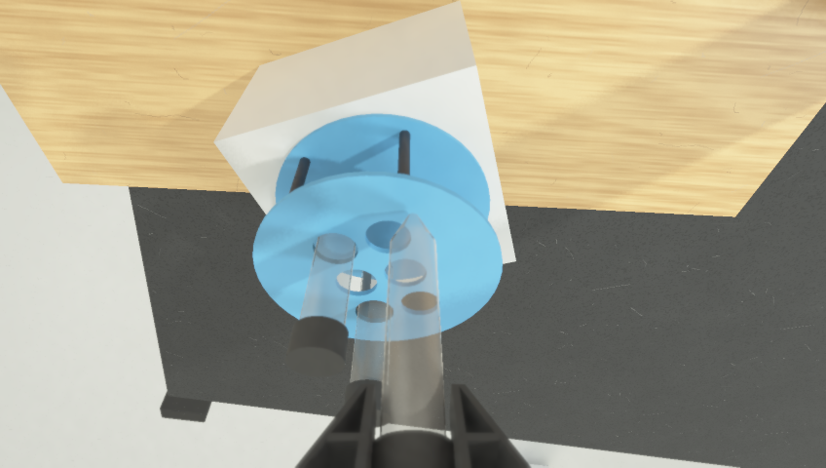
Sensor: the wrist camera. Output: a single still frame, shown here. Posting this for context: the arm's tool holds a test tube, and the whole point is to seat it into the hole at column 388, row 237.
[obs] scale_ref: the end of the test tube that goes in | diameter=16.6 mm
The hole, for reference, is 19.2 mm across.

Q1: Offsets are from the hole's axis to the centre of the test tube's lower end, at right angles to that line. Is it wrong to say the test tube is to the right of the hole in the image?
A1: No

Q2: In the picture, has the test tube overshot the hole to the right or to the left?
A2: It has overshot to the right.

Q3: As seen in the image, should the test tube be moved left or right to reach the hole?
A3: Left

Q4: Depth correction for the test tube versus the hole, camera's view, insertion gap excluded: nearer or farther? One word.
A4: farther

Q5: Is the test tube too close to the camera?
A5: Yes.
